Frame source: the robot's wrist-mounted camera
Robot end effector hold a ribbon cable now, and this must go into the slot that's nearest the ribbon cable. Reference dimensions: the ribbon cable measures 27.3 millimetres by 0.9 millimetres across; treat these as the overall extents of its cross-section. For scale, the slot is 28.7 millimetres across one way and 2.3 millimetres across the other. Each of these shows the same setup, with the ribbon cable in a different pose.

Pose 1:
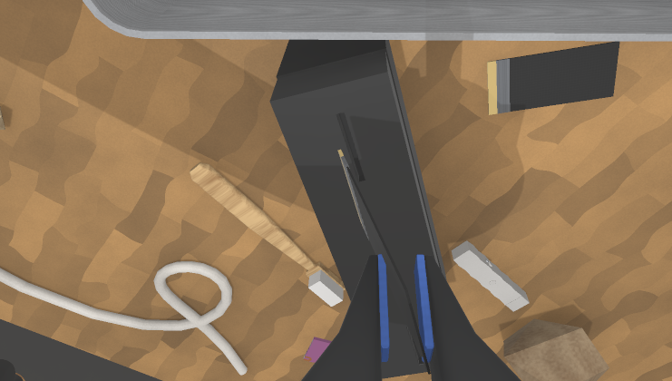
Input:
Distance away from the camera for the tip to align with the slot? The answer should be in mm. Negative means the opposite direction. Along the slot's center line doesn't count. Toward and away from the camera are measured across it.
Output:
3

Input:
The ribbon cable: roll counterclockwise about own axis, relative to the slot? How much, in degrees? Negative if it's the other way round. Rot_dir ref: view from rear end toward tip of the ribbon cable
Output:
-1

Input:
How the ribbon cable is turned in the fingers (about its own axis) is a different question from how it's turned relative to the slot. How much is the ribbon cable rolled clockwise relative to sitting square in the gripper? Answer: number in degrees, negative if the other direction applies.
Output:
-15

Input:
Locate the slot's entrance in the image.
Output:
[351, 149]

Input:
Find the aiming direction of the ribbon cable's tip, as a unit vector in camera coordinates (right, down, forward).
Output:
[-0.24, -0.48, 0.84]

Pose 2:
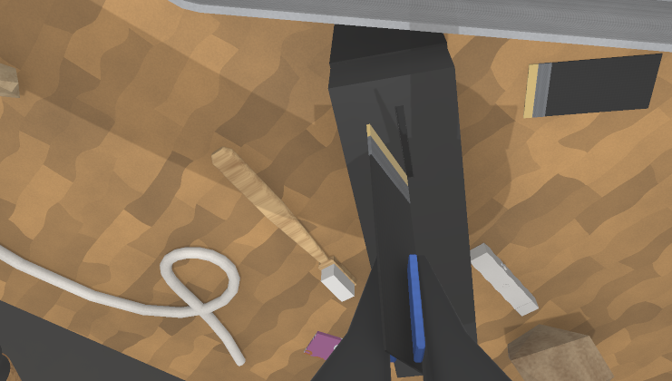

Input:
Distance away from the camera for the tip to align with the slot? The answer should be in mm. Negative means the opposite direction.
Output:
13

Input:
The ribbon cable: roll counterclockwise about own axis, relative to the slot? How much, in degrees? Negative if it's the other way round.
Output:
15

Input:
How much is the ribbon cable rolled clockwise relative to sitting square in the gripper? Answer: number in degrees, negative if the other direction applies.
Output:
-26

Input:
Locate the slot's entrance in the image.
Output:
[404, 143]

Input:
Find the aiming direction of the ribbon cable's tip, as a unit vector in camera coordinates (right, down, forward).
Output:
[-0.04, -0.81, 0.59]
